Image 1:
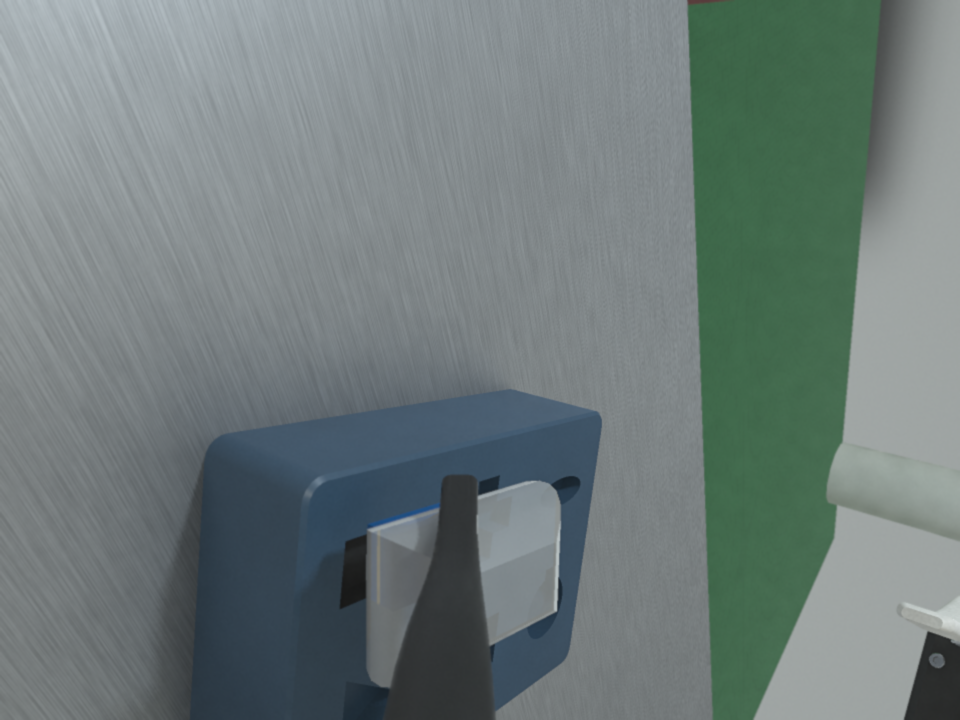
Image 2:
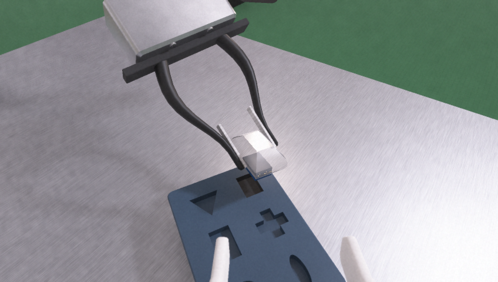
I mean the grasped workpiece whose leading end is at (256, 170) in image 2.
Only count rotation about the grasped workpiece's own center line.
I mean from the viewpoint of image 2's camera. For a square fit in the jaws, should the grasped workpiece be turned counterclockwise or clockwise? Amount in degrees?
11° counterclockwise
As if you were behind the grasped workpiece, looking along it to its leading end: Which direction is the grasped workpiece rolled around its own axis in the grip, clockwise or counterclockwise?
Clockwise
